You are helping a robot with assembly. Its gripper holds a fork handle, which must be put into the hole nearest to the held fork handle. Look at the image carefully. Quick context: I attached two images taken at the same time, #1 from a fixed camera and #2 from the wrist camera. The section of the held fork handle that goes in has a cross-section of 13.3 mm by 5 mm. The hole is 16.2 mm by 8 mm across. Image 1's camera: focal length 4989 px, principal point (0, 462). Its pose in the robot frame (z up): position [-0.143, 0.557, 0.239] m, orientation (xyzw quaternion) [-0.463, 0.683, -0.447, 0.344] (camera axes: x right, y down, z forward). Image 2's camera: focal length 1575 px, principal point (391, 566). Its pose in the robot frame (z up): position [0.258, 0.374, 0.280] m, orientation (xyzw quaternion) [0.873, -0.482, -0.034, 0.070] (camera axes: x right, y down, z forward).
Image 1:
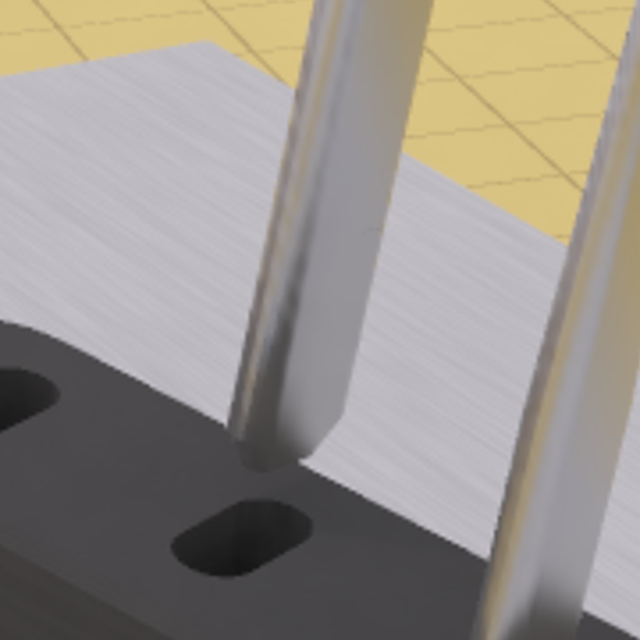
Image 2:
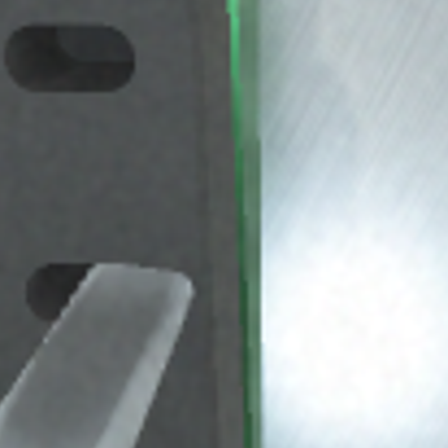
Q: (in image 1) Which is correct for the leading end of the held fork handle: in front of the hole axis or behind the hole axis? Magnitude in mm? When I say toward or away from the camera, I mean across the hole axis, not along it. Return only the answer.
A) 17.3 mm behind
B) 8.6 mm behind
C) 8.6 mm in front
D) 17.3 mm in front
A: B
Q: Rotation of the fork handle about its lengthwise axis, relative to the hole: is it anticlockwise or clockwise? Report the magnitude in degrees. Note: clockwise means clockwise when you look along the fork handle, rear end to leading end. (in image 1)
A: Clockwise, 8°
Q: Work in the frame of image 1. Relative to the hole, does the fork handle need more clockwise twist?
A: No.
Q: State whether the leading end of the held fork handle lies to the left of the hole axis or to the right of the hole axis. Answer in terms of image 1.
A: Right
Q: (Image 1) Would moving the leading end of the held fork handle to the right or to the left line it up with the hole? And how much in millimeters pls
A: Left, 1.6 mm
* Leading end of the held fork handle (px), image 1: (277, 456)
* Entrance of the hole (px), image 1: (242, 537)
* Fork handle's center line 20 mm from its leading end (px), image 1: (318, 262)
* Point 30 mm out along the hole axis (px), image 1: (301, 242)
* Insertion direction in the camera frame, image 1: [-0.14, 0.85, 0.50]
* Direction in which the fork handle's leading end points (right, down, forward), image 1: [-0.15, 0.85, 0.50]
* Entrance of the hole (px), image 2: (87, 294)
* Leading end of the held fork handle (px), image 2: (144, 279)
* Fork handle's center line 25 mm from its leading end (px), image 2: (116, 332)
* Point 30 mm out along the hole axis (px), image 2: (42, 359)
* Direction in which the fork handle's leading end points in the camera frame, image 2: [-0.02, -0.40, 0.91]
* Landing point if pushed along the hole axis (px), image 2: (148, 272)
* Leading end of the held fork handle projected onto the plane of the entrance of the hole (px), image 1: (270, 494)
